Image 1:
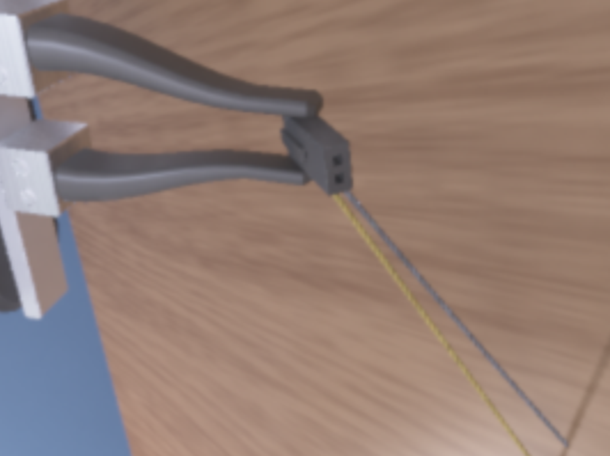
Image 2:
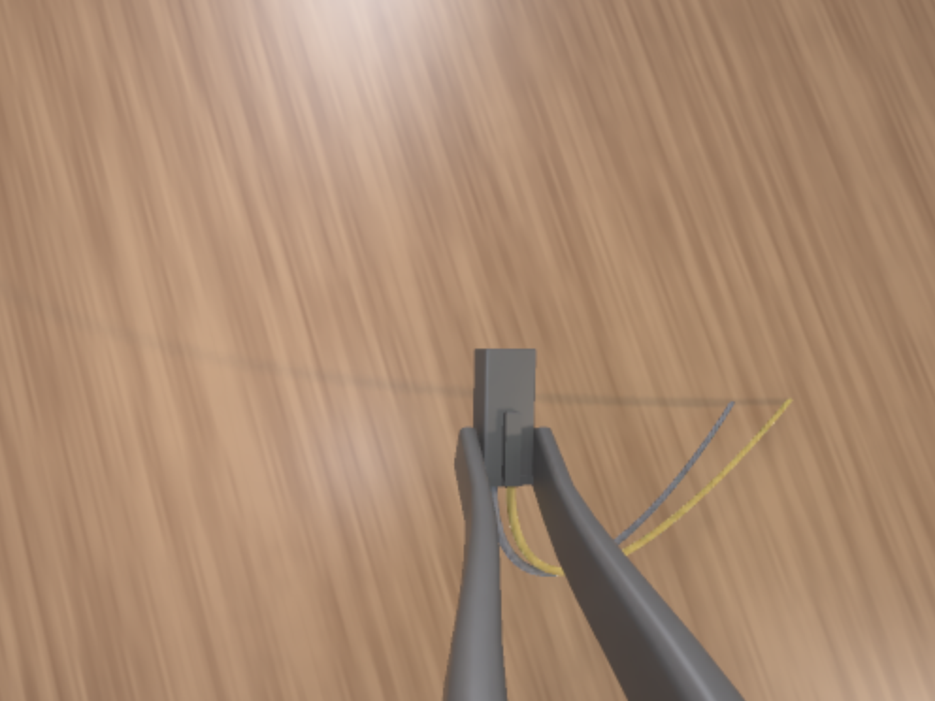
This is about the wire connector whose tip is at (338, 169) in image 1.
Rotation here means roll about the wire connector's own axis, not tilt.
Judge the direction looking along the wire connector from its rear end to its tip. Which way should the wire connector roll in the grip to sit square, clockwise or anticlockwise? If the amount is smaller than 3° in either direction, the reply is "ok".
anticlockwise

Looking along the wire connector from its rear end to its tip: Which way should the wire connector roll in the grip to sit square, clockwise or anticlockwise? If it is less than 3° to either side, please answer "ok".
anticlockwise

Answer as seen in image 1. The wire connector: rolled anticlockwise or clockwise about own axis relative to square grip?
anticlockwise

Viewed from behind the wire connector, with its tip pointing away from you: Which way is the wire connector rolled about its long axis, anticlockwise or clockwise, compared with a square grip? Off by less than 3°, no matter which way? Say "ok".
clockwise
